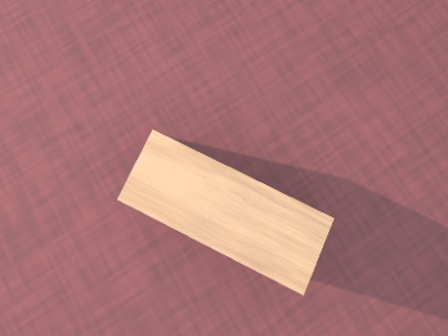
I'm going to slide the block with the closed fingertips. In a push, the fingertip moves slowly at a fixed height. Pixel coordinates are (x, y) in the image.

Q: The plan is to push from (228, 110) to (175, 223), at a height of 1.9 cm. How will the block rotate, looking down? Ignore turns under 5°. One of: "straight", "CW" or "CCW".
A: CCW
